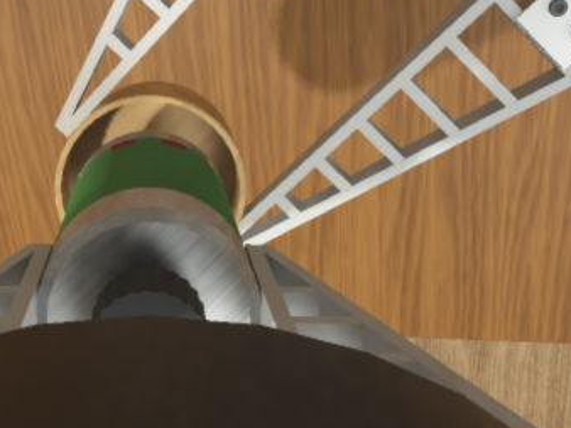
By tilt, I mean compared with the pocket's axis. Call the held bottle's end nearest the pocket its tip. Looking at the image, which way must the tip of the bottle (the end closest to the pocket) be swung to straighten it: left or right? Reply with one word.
right

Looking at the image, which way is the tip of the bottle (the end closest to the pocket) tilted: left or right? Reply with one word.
left

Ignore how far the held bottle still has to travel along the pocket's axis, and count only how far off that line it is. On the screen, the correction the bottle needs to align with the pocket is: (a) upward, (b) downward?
(a) upward

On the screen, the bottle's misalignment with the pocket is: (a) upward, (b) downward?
(b) downward

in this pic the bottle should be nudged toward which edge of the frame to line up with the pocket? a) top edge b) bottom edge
a
